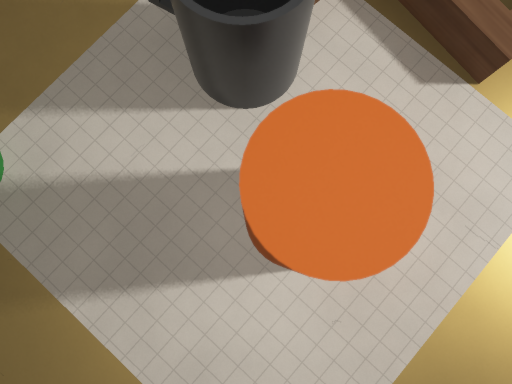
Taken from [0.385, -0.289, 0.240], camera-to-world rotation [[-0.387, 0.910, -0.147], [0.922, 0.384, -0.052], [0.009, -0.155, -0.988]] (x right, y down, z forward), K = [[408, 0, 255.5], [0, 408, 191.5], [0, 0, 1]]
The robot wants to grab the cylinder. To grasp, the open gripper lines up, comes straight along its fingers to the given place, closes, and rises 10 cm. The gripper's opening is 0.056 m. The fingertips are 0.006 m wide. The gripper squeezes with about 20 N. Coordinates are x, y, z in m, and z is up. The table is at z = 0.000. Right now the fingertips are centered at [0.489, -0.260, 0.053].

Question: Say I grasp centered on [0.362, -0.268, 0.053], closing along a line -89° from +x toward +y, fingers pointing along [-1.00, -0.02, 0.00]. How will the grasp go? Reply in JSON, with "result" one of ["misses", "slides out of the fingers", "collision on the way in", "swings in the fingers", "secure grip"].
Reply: {"result": "collision on the way in"}
